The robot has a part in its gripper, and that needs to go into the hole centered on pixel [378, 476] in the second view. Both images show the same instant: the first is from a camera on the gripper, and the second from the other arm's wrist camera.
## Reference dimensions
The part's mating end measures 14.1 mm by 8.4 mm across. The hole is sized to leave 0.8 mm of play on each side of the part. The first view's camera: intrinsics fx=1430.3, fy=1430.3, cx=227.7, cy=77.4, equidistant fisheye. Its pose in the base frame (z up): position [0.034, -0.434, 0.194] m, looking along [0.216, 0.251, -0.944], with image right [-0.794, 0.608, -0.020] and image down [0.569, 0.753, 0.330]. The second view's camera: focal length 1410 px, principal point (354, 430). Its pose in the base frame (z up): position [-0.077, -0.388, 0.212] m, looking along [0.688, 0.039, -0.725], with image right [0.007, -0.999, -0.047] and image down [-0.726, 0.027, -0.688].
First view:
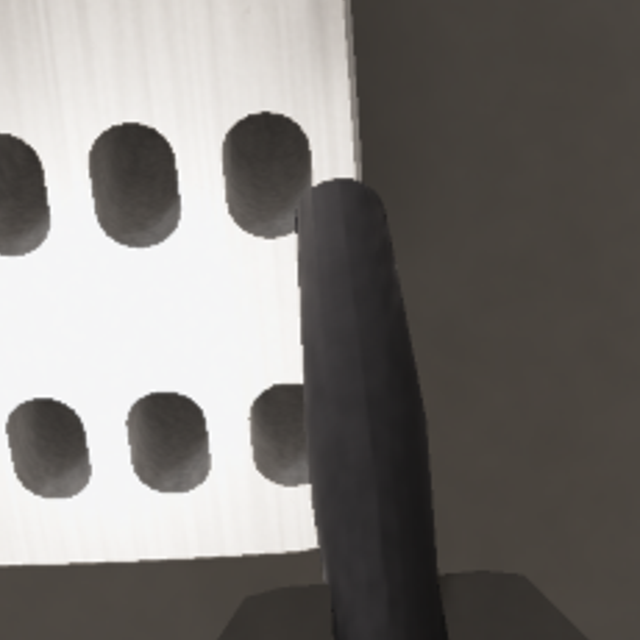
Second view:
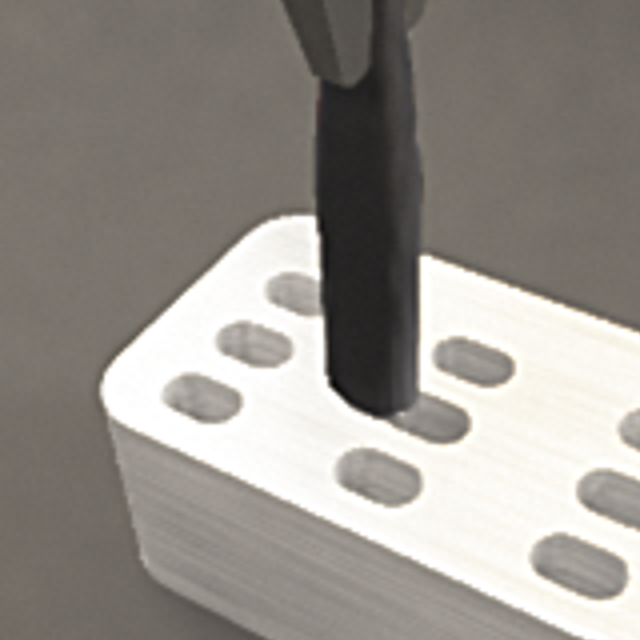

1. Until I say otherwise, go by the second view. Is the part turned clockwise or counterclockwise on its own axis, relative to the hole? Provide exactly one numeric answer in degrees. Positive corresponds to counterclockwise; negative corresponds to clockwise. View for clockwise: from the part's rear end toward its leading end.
0
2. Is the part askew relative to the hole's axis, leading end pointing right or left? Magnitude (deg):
left, 1 degree
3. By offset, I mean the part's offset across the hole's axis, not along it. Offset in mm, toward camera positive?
8.5 mm
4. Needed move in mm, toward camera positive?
-8.5 mm
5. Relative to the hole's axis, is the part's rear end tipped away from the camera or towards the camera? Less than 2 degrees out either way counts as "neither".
neither
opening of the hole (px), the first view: (268, 176)
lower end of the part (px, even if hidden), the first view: (340, 230)
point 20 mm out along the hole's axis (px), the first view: (269, 255)
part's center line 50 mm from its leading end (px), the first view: (377, 543)
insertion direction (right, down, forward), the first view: [0.02, -0.33, 0.94]
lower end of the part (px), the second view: (372, 404)
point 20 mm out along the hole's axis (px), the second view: (373, 387)
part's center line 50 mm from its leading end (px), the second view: (366, 103)
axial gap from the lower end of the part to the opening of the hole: 25.0 mm
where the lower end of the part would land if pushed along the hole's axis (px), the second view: (379, 518)
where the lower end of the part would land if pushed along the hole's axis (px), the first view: (328, 134)
